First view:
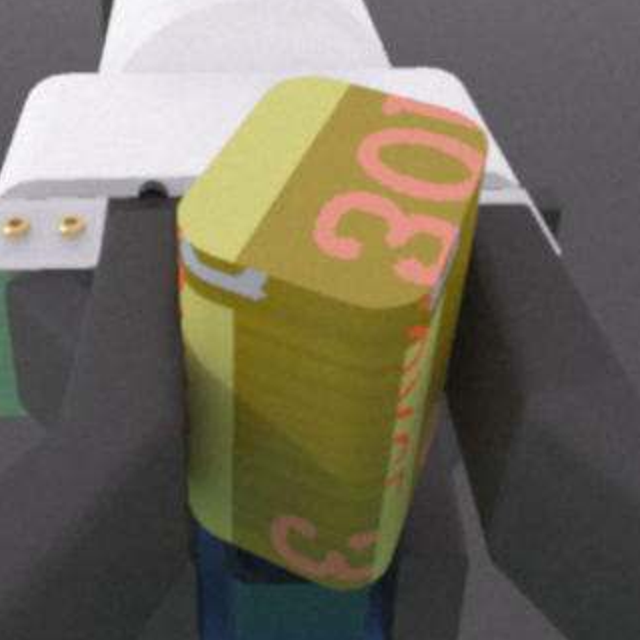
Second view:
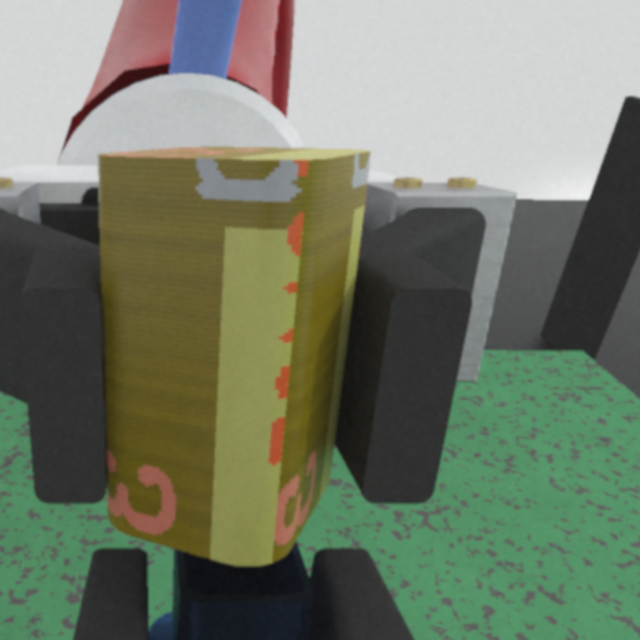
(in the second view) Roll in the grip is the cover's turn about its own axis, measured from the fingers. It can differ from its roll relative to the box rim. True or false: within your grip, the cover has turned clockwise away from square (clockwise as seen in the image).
True
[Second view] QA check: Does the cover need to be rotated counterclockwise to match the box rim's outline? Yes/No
Yes
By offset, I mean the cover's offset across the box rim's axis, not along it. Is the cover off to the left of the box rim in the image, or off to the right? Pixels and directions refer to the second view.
It's off to the left.
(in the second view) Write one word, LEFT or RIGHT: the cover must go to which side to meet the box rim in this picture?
RIGHT
